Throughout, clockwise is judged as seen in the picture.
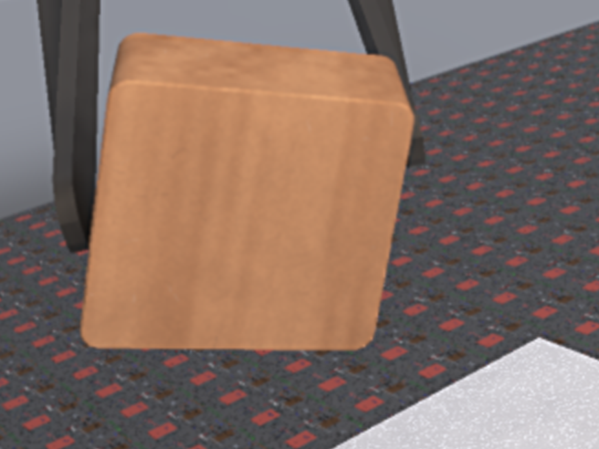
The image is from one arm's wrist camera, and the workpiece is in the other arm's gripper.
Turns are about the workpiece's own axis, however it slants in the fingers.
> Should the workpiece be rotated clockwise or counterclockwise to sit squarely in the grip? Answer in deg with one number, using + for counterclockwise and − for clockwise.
18.8
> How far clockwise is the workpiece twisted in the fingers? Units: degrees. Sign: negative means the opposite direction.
18.8
